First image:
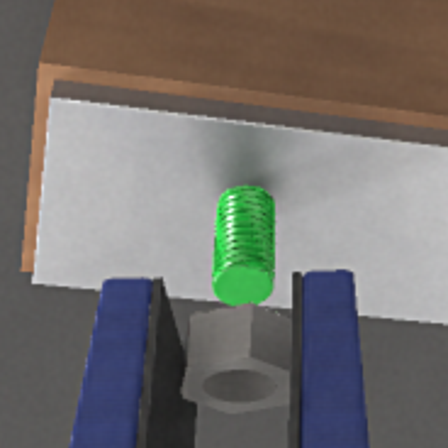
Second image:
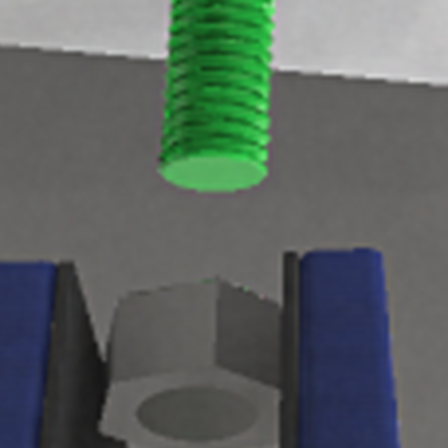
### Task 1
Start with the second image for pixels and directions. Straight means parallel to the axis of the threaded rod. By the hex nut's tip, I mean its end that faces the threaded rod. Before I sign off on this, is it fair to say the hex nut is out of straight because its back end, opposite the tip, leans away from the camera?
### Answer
No
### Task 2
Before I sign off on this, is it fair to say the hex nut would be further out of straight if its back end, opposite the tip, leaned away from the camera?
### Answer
No
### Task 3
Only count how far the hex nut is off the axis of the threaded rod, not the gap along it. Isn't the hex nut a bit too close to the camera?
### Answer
No
